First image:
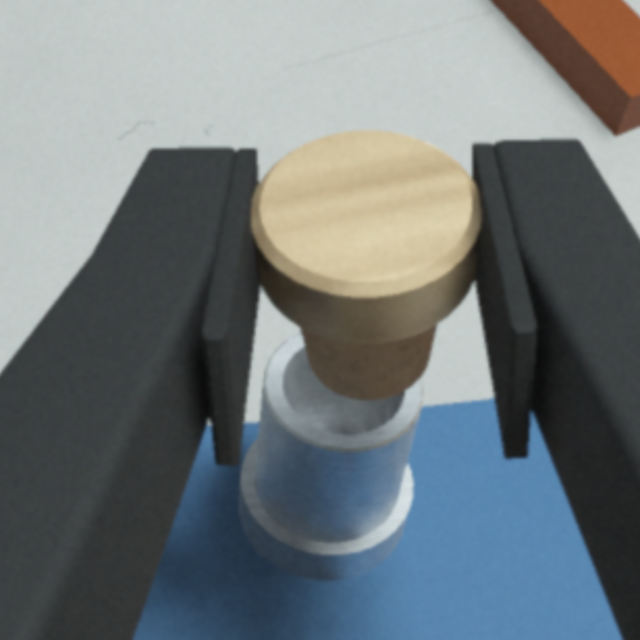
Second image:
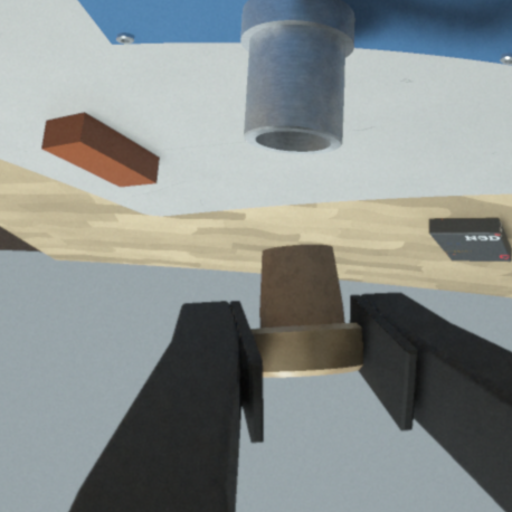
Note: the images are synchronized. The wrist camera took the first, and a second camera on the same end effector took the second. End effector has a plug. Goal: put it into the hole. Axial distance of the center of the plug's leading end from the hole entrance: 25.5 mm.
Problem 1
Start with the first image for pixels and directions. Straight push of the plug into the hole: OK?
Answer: Not yet. Tilt the plug's back end 7° to the right and 3° away from the viewer, pivoting on its leading end. Shift the plug 2.3 mm to the left and 14.9 mm away from the viewer. Then guide it straight in.
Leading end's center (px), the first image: (369, 350)
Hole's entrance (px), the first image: (343, 384)
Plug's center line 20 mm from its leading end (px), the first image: (366, 227)
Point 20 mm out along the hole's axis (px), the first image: (360, 284)
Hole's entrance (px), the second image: (292, 142)
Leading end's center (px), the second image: (297, 249)
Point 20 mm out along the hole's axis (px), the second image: (287, 230)
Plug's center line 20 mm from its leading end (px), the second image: (304, 352)
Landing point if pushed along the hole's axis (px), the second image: (304, 122)
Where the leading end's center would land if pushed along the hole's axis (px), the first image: (345, 476)

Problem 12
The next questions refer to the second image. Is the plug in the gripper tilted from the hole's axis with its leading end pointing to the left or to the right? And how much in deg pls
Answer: Left, 8°

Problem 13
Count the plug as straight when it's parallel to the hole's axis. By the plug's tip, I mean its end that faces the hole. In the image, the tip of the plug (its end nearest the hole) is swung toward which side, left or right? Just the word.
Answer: left
